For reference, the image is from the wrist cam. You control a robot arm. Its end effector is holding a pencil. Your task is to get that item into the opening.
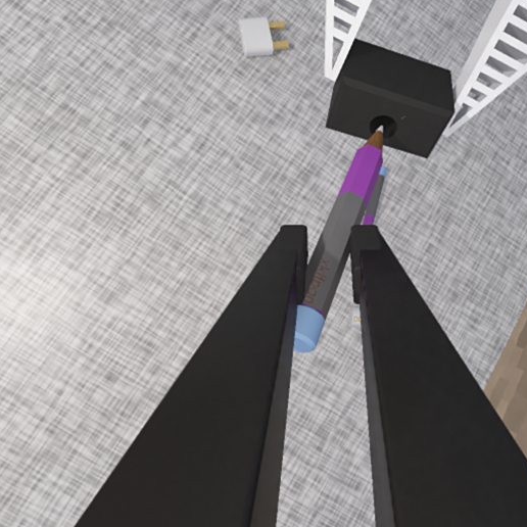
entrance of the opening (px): (383, 127)
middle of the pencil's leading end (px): (381, 126)
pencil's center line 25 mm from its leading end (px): (365, 166)
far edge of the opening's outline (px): (382, 138)
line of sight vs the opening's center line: 37 degrees
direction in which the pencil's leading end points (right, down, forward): [0.30, -0.74, 0.61]
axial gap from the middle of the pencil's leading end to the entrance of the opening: 1.1 mm
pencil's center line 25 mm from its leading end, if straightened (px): (378, 168)
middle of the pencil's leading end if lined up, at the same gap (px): (382, 128)
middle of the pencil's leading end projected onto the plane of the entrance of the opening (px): (381, 125)

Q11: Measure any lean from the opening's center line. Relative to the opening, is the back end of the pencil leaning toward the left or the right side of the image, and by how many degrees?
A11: Toward the left side, 11 degrees

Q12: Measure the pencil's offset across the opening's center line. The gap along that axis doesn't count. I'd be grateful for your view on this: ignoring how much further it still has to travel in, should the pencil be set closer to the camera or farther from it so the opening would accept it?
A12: farther

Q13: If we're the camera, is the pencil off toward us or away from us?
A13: toward us

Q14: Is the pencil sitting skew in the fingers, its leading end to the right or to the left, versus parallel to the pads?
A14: right
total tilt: 11 degrees
